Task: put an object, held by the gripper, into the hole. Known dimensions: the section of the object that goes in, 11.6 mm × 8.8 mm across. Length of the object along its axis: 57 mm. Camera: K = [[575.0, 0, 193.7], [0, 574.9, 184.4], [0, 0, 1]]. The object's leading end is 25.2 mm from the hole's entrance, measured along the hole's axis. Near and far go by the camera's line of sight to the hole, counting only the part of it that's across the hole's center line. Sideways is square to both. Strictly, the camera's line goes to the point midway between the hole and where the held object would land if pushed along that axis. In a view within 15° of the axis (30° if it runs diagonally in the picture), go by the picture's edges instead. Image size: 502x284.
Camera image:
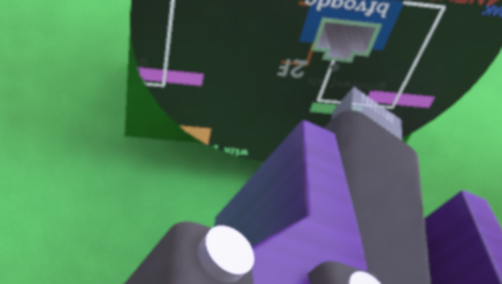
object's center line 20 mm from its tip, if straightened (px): (388, 190)
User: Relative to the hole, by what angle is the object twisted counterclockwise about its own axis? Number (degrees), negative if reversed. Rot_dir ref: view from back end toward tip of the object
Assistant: -21.4
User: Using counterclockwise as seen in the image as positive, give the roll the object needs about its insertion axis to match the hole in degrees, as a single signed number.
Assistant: 21.4
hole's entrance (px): (345, 37)
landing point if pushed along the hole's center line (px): (344, 40)
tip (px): (366, 114)
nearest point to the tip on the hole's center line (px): (367, 111)
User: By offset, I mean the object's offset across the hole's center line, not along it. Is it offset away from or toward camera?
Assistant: Away
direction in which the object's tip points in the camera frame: [0.26, -0.55, 0.79]
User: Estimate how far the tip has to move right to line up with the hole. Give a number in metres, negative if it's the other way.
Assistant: +0.0004
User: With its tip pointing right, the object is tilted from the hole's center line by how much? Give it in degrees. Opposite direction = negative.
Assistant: +8.1
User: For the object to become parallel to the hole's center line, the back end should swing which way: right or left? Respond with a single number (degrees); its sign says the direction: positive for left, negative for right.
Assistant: -8.1
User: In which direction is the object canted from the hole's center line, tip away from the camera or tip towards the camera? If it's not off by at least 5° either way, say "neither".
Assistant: away
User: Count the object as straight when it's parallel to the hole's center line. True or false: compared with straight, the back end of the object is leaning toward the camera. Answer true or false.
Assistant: true
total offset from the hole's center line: 0.0008 m
